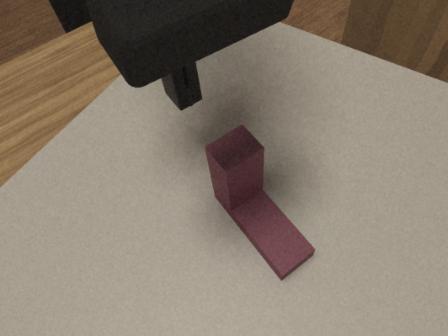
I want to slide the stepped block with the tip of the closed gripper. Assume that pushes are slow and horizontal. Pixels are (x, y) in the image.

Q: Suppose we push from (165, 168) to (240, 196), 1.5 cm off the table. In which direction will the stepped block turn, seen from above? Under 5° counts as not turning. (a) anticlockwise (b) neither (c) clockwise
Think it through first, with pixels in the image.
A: In the image, it goes mostly right.
The center of mass is at (248, 194). Projected to the push's height, it's at (248, 200).
The push's line passes through the center of mass.
Pushing right, through the center of mass, slides it with almost no turn.
Answer: b
